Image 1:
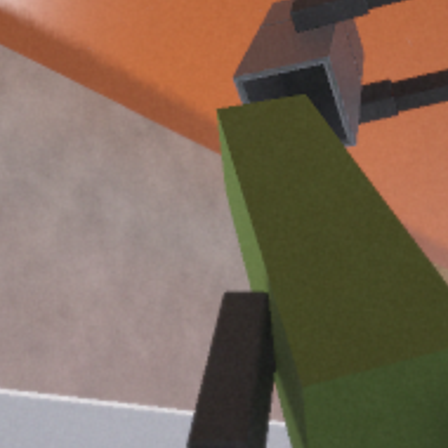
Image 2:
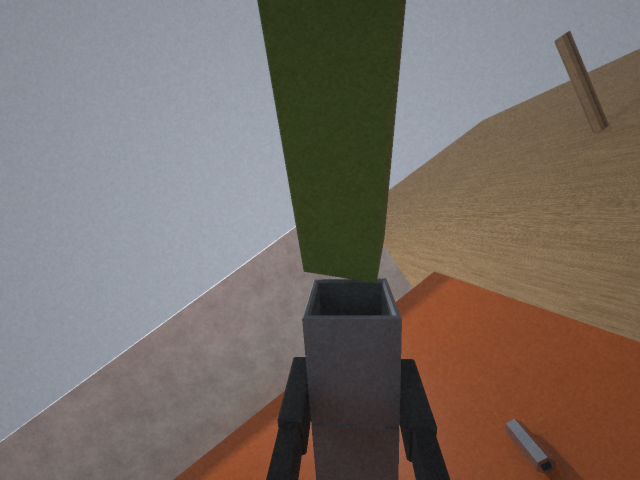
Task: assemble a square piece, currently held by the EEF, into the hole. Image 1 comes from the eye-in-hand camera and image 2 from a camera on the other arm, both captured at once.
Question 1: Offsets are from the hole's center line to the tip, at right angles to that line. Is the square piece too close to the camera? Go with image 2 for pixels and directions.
No.
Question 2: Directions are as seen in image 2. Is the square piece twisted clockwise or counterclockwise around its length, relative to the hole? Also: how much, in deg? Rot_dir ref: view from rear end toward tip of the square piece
13 degrees clockwise
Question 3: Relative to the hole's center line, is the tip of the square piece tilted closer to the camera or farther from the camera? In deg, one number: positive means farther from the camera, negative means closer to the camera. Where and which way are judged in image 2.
23
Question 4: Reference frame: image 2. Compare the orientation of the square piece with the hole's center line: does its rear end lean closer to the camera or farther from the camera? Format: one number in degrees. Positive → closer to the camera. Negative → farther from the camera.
23
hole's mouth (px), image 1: [294, 112]
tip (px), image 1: [265, 143]
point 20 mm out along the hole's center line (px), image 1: [284, 145]
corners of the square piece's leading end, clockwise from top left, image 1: [216, 108], [305, 94], [311, 175], [225, 192]
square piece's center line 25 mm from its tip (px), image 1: [283, 182]
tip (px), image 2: [346, 253]
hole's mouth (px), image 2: [350, 295]
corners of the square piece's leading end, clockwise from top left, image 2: [323, 230], [384, 236], [376, 283], [303, 271]
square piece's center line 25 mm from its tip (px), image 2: [345, 199]
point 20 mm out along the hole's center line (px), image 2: [348, 247]
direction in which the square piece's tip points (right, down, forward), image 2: [0.08, 0.79, 0.61]
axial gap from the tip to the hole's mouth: 15.2 mm
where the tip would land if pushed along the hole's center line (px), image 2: [347, 287]
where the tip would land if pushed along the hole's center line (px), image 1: [274, 118]
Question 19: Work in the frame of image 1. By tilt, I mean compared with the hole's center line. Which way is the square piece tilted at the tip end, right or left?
Left
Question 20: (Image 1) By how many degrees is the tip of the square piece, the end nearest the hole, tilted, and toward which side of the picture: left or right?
19° to the left
